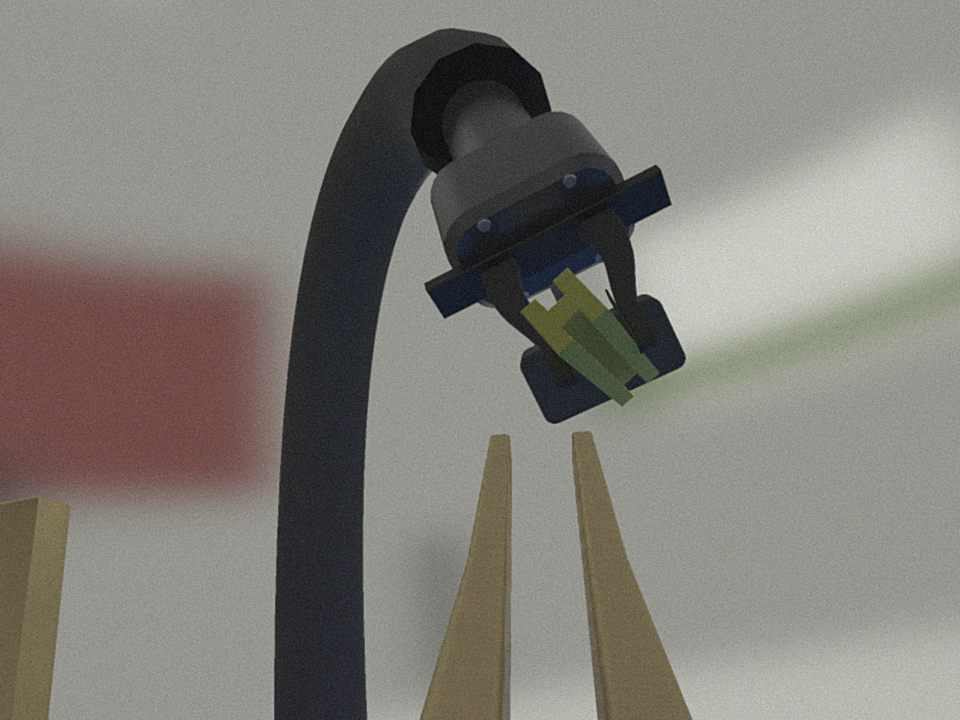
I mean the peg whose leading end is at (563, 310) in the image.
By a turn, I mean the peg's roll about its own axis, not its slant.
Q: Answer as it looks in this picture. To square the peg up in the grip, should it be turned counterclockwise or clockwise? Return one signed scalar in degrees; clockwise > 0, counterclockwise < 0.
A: +15
